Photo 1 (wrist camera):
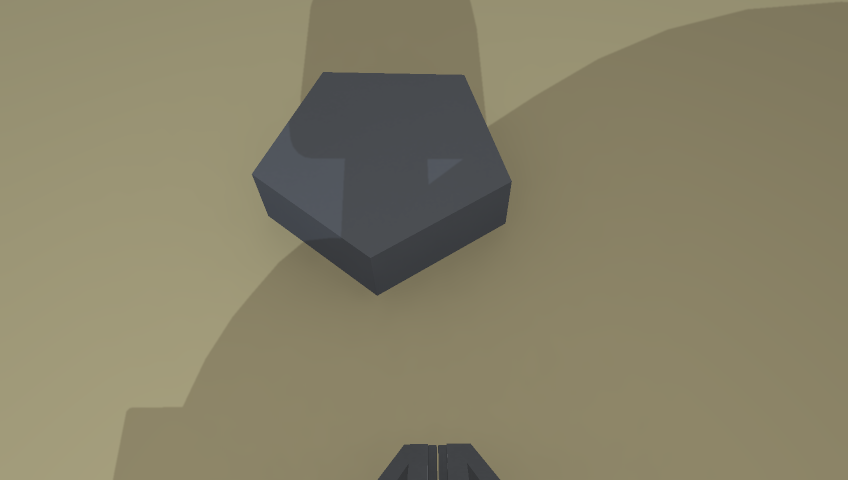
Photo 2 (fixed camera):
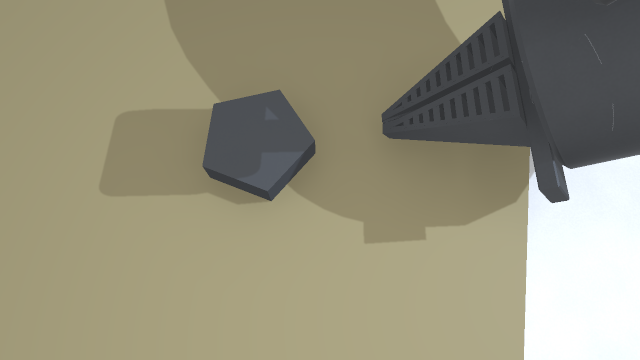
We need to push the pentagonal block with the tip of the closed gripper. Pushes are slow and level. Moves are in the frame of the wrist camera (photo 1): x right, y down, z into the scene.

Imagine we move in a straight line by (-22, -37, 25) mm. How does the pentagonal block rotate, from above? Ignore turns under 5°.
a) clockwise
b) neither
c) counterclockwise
a

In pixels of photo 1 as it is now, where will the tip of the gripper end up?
(320, 220)

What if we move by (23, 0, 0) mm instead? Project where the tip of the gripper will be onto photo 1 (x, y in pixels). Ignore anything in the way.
(595, 461)

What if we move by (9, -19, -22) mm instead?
(519, 366)
